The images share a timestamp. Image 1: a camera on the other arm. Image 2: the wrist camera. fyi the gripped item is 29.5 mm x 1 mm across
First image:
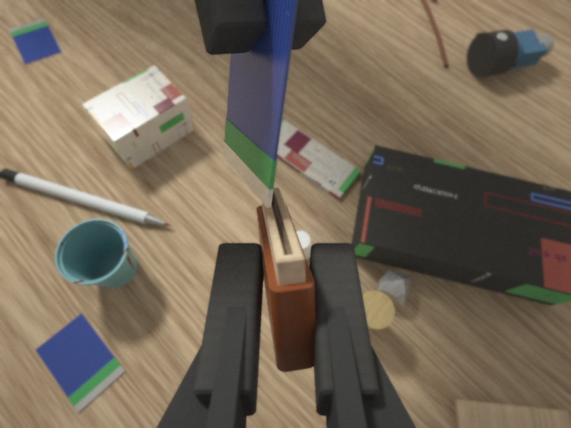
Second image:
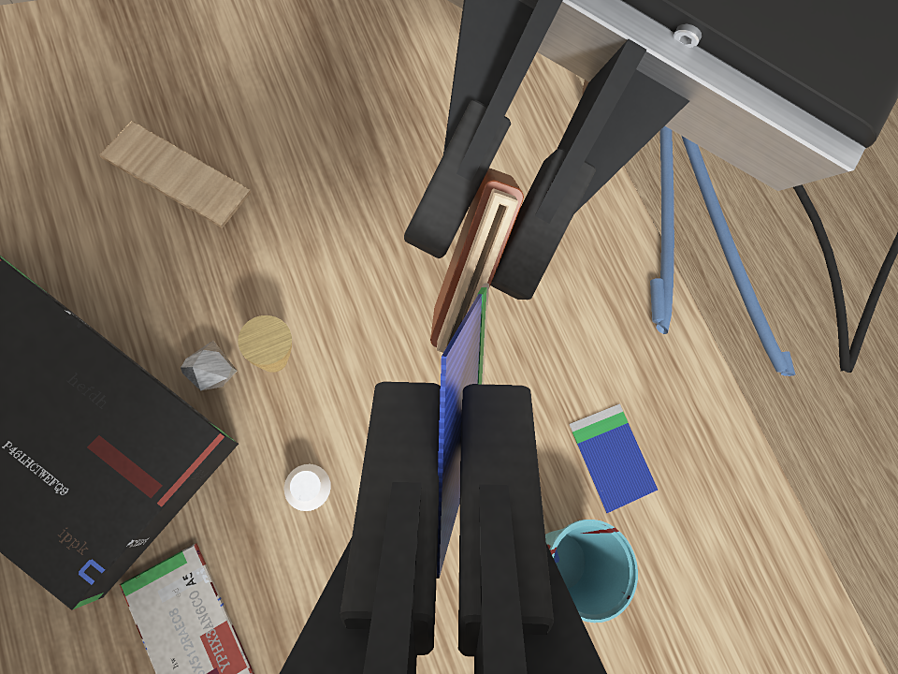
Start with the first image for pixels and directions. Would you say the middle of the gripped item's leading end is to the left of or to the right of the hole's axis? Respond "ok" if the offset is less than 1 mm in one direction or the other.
left
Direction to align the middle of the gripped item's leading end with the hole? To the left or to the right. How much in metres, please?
right, 0.007 m
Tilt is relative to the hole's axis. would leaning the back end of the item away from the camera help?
yes
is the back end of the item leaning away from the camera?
no
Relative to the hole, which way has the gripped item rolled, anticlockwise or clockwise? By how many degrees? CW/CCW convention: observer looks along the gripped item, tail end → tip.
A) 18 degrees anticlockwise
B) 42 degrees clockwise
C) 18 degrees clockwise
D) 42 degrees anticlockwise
A
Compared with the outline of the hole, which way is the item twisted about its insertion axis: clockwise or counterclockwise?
It's twisted counterclockwise.
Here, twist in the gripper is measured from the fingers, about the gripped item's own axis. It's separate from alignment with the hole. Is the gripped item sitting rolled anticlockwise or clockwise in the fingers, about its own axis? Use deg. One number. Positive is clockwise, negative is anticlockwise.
1
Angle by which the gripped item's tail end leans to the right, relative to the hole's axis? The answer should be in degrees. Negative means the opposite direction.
11
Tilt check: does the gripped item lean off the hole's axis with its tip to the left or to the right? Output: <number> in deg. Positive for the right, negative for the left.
-11
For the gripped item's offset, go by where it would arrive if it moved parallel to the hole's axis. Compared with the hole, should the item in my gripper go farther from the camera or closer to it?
It should go closer to the camera.
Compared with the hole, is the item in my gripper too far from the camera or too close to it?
It's too far from the camera.
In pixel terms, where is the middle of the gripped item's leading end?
(243, 178)
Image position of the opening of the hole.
(278, 216)
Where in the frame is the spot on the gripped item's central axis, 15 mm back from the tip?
(250, 113)
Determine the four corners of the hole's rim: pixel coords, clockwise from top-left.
(267, 190), (273, 189), (293, 253), (284, 254)
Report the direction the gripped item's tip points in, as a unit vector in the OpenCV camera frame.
[-0.14, 0.88, 0.46]
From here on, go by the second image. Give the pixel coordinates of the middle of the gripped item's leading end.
(482, 358)
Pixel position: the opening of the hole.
(475, 280)
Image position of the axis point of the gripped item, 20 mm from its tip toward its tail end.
(468, 396)
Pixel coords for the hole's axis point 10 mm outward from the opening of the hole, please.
(476, 297)
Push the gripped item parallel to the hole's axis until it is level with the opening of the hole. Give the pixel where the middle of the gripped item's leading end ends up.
(481, 348)
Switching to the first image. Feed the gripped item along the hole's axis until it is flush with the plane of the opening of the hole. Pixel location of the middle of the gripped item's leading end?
(245, 195)
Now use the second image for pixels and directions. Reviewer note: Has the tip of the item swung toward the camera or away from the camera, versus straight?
The tip has swung 8° away from the camera.
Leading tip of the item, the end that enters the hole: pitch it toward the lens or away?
Toward the lens
